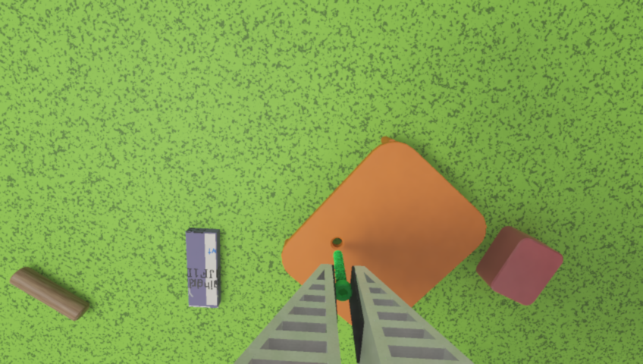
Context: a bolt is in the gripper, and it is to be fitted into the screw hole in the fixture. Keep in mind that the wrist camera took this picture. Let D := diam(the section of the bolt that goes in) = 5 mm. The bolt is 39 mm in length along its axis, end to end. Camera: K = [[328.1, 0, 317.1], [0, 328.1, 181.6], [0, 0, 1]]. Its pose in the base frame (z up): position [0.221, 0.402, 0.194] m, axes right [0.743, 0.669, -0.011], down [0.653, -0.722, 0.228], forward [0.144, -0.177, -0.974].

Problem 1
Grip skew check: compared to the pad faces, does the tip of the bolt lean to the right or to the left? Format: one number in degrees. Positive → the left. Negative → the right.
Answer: 0
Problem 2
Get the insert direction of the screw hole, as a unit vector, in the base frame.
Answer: [0.00, 0.00, -1.00]
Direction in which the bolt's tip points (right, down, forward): [0.01, -0.19, 0.98]
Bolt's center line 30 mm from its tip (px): (341, 282)
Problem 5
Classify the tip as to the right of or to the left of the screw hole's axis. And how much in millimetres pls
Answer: 0 mm
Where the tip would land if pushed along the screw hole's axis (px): (336, 244)
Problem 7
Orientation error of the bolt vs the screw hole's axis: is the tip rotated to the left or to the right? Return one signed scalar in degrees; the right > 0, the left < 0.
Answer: 0
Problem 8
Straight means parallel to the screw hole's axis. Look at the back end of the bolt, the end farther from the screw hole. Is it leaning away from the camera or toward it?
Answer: Toward it
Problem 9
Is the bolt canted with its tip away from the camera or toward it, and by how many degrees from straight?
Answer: Tip away from the camera, 2°
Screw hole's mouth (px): (337, 243)
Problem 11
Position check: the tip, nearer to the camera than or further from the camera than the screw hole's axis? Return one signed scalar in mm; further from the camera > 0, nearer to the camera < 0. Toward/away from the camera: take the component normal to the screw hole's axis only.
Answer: 1
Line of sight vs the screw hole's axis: 24°
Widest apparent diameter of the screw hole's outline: 11 px
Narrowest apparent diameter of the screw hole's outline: 10 px
